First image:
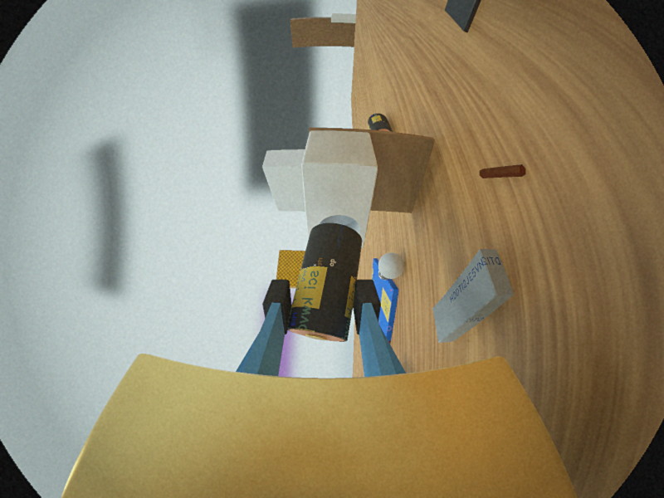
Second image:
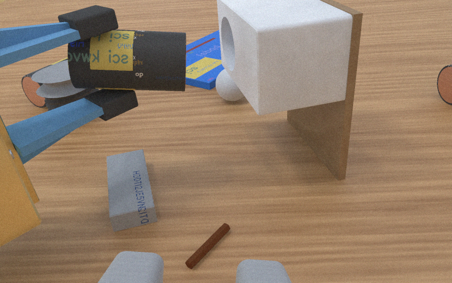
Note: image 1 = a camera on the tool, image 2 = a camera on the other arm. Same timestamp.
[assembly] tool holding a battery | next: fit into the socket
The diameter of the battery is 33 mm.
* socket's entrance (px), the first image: [338, 230]
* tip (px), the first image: [336, 237]
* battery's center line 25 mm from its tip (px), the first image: [328, 274]
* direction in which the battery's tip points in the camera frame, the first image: [0.18, -0.87, 0.45]
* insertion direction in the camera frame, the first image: [0.05, -0.80, 0.60]
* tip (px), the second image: [185, 62]
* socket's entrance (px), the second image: [227, 44]
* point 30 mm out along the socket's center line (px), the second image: [182, 51]
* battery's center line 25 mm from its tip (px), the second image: [141, 60]
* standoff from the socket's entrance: 32.2 mm
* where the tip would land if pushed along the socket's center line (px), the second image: [239, 54]
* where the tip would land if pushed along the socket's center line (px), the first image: [336, 203]
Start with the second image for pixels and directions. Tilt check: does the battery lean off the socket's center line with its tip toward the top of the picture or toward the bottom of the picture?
down
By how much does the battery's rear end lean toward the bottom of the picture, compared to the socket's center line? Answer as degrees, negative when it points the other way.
-11
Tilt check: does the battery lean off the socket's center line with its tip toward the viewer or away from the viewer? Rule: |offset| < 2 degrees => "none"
toward
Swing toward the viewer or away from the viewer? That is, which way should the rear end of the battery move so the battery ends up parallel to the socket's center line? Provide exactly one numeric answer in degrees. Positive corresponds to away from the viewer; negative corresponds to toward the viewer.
-6
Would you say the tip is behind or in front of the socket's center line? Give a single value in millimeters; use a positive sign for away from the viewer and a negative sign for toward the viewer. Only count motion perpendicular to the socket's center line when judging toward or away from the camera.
-27.7
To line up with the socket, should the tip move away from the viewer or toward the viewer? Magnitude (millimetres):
27.7 mm away
